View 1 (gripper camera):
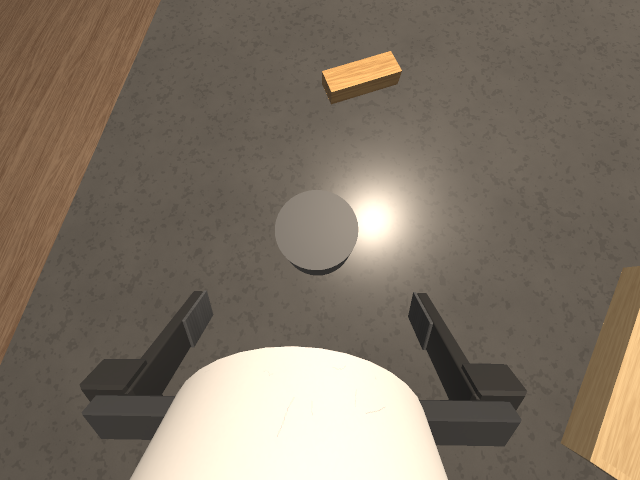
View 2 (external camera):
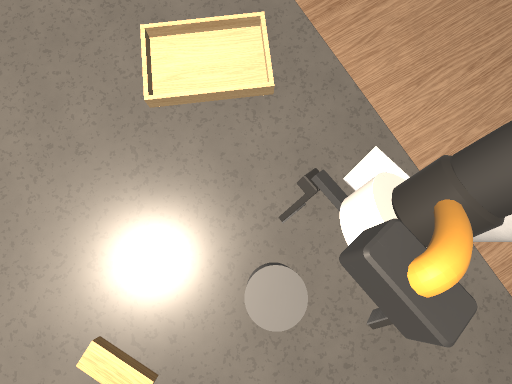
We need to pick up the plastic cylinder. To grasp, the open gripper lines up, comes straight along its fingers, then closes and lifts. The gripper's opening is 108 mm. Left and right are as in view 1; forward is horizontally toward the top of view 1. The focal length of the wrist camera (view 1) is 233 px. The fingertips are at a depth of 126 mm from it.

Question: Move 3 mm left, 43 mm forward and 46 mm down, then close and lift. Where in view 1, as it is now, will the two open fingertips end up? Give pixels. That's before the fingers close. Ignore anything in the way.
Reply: [240, 244] and [380, 245]

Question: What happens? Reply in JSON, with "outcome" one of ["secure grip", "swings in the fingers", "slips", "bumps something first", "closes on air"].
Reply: {"outcome": "secure grip"}

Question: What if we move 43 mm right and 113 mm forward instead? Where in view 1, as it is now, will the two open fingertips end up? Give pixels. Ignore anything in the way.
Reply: [294, 125] and [459, 124]

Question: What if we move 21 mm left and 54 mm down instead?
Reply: [216, 301] and [356, 302]
